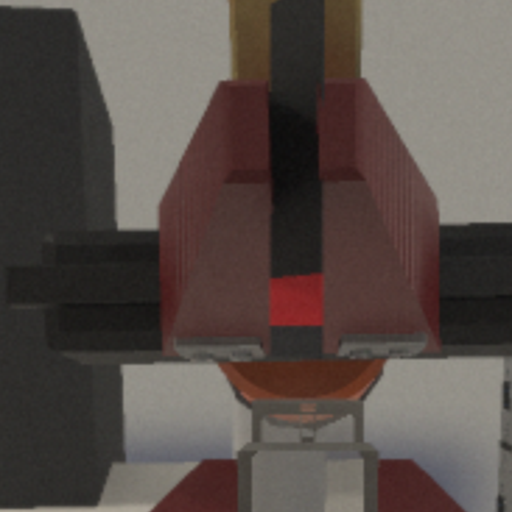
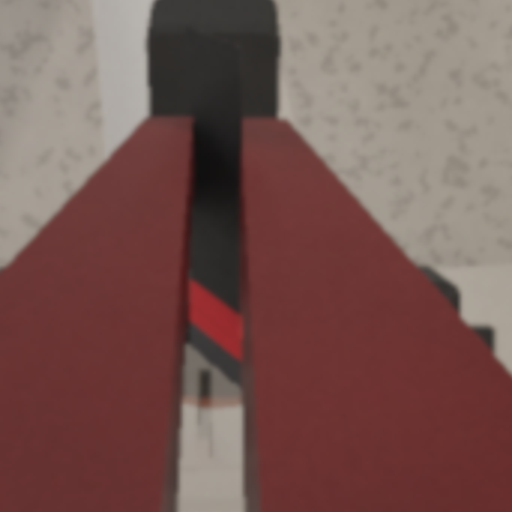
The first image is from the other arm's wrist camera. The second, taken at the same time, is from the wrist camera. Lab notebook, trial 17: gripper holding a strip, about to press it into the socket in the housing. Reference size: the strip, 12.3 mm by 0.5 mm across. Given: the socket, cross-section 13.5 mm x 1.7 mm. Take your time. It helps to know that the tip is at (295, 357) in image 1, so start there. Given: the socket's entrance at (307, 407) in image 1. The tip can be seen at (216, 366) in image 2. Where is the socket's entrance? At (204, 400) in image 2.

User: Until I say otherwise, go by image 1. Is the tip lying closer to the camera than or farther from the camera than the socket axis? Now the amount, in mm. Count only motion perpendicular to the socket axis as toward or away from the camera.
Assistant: farther, 1 mm
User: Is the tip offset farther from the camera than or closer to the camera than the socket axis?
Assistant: farther
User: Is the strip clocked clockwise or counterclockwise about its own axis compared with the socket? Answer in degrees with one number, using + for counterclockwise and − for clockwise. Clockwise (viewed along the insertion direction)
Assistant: 31
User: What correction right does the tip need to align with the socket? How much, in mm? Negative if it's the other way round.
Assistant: 2
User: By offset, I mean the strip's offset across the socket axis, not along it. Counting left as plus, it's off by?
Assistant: 2 mm
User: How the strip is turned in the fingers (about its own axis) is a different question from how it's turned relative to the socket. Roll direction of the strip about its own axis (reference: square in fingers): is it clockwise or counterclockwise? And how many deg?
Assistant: counterclockwise, 31°
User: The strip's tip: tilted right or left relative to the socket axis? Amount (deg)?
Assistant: 0°
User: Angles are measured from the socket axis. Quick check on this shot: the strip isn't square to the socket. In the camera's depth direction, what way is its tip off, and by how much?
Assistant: Away from the camera, 9°
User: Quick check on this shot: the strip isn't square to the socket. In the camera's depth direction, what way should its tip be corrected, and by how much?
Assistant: Toward the camera, 9°
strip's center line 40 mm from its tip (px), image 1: (295, 17)
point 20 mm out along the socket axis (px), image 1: (307, 247)
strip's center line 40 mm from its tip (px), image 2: (213, 62)
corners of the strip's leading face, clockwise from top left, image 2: (190, 347), (194, 346), (243, 387), (240, 388)
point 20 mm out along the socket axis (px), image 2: (202, 274)
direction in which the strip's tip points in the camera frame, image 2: [0.00, 0.94, 0.34]
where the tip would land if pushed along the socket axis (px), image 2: (216, 405)
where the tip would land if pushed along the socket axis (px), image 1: (295, 408)
